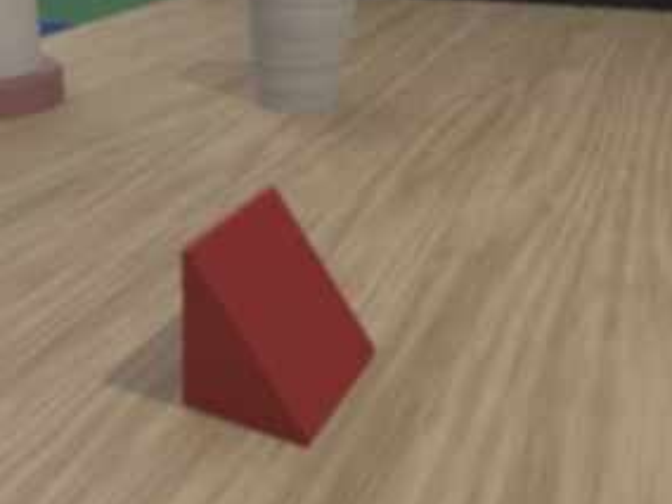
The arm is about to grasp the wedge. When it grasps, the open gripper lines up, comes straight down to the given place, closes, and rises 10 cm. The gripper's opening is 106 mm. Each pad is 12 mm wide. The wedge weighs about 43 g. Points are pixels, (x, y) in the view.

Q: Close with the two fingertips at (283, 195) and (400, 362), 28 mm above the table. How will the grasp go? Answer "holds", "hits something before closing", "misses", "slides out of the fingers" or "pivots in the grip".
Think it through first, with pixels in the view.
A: Way in: clear.
The fingers overlap it by 6 mm from their tips.
They meet a corner or a slope.
That's too steep for friction to hold.
Answer: slides out of the fingers
